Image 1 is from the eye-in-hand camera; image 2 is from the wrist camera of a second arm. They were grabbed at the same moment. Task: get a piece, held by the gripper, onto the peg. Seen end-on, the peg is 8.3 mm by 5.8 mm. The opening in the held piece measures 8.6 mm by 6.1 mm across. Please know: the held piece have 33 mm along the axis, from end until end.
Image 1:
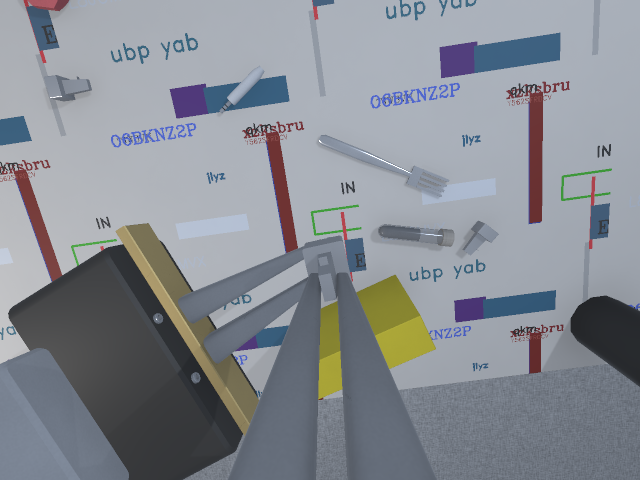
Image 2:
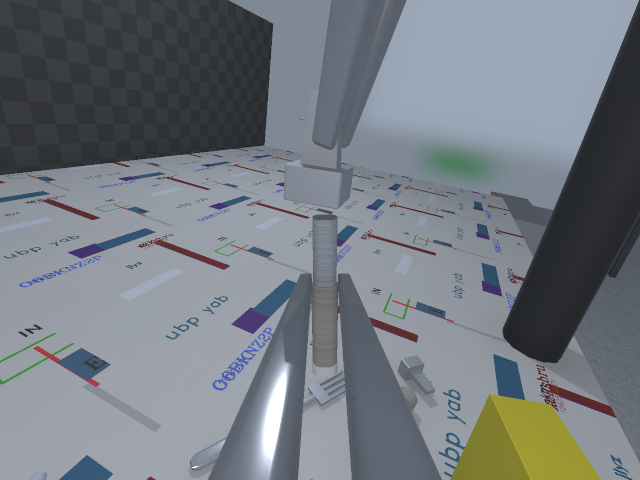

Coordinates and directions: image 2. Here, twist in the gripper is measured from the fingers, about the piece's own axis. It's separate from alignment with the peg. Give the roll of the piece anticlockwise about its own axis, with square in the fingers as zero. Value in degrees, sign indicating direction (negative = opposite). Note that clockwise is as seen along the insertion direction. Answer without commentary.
12
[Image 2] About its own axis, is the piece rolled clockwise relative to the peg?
yes
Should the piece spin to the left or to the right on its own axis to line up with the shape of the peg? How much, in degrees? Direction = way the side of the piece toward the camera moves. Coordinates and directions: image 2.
right, 18°
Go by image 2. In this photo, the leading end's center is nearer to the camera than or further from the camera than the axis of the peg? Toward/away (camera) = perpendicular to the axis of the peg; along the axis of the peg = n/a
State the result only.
further
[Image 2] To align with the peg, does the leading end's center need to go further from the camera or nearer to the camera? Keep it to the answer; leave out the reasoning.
nearer
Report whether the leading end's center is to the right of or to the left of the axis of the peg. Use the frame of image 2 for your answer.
left
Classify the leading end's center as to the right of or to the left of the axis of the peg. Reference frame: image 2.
left
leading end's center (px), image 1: (327, 260)
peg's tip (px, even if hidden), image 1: (324, 265)
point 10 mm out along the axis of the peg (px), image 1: (323, 270)
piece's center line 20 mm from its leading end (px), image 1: (327, 275)
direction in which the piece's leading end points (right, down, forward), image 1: [0.01, -0.17, 0.99]
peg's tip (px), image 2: (324, 217)
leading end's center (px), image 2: (317, 198)
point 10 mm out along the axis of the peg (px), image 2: (324, 187)
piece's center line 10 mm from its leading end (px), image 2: (320, 168)
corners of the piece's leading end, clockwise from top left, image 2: (282, 199), (301, 189), (350, 197), (337, 209)
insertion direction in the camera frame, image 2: [0.00, 0.93, 0.36]
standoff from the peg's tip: 5.5 mm
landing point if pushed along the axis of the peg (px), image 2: (318, 214)
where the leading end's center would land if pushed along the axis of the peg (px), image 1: (328, 257)
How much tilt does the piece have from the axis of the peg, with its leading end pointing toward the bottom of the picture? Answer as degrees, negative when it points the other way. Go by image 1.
-4
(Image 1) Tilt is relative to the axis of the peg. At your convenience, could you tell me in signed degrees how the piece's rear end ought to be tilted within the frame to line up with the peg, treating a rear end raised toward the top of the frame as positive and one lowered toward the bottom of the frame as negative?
+4°
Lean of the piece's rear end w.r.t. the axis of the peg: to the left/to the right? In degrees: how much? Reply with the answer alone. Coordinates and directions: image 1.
right, 3°
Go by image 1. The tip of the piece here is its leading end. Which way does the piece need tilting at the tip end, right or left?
Right
